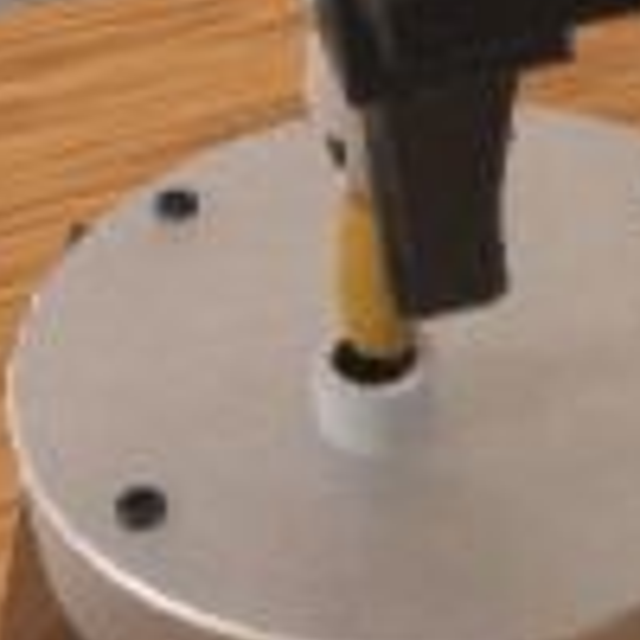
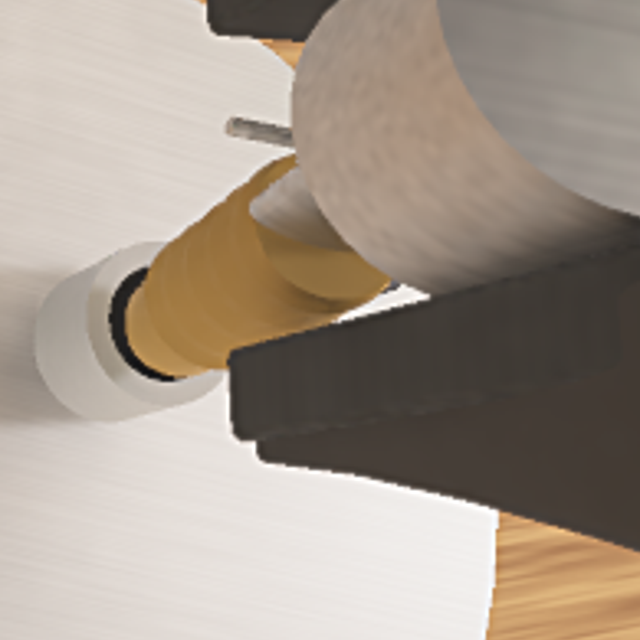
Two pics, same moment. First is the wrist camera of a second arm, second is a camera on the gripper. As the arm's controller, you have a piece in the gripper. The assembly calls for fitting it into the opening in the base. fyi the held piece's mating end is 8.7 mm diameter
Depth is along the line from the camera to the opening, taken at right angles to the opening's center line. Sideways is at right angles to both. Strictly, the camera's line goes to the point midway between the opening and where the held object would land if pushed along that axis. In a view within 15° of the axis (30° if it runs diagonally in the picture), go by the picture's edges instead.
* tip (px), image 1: (379, 334)
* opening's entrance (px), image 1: (374, 357)
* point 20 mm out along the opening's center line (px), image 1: (361, 216)
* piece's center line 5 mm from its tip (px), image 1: (382, 302)
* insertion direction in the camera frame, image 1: [0.00, 0.76, 0.65]
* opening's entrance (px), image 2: (163, 323)
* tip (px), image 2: (169, 331)
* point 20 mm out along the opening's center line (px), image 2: (343, 253)
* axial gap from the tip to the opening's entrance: 2.1 mm
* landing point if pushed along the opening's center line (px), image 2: (153, 337)
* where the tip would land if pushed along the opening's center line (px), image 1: (380, 348)
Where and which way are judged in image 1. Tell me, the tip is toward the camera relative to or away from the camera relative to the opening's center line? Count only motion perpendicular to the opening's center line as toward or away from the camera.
away
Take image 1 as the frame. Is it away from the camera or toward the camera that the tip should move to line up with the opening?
toward
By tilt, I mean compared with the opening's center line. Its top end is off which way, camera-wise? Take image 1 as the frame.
Toward the camera.
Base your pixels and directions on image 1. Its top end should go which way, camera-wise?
Away from the camera.
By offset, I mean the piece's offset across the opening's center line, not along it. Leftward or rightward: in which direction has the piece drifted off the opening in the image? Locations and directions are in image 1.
Rightward
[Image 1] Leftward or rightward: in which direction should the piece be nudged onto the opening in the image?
Leftward
